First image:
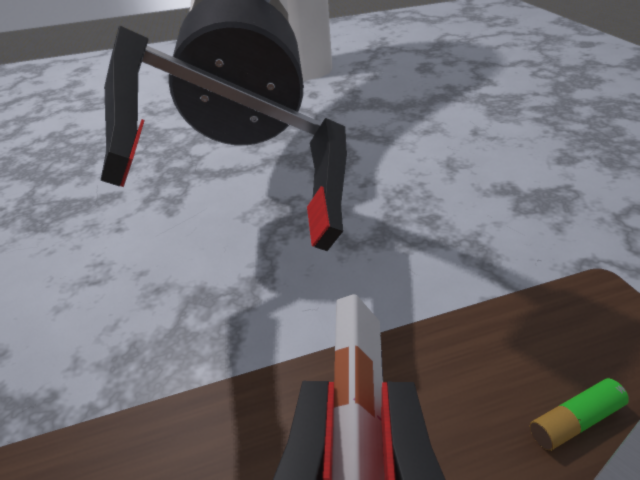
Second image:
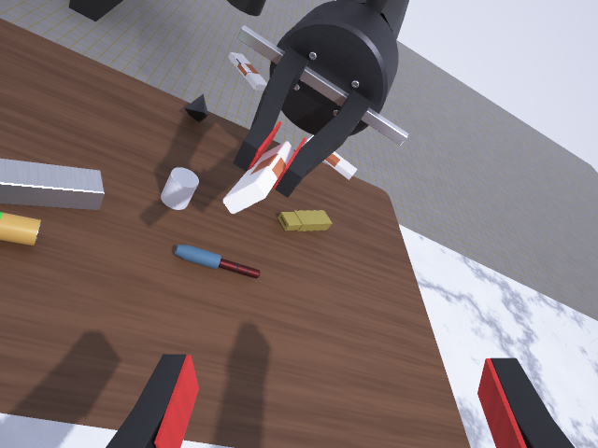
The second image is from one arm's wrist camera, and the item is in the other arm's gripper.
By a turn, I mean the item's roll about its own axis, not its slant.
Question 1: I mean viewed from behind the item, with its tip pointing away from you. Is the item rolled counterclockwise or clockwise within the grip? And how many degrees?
counterclockwise, 28.1°
